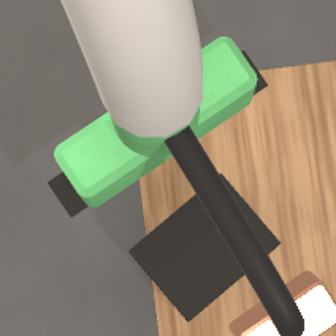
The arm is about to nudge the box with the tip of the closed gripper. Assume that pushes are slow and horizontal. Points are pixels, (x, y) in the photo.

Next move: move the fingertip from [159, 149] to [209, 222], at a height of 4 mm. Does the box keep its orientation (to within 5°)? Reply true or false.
false
